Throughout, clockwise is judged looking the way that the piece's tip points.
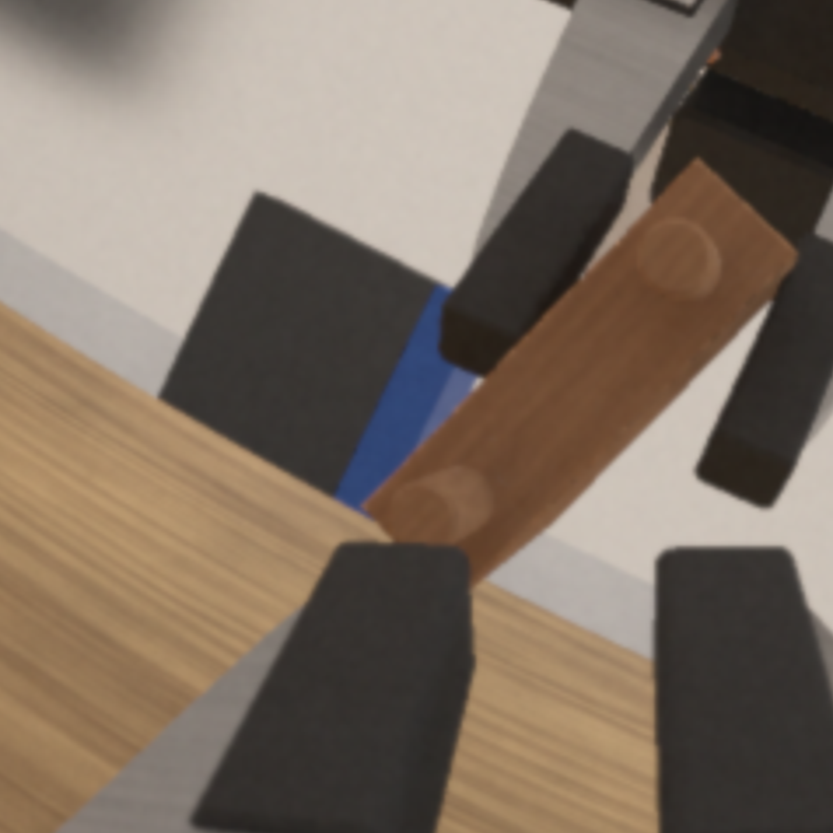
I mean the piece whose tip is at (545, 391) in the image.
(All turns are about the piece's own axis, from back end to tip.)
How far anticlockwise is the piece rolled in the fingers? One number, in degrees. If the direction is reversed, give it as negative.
20
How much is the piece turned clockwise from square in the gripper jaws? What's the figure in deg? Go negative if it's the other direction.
-20
